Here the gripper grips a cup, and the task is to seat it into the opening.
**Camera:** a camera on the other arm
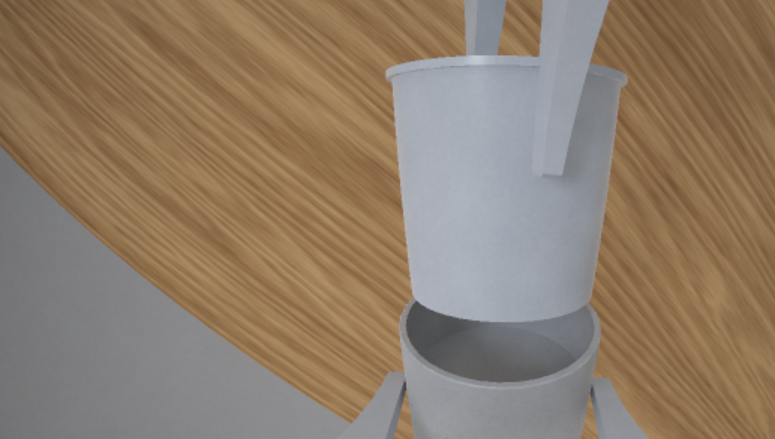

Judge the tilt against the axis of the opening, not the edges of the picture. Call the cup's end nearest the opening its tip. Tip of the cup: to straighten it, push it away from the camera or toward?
Away
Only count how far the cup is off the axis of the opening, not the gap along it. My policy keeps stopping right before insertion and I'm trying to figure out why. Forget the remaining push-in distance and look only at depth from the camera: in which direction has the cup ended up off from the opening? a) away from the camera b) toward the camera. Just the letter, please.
b
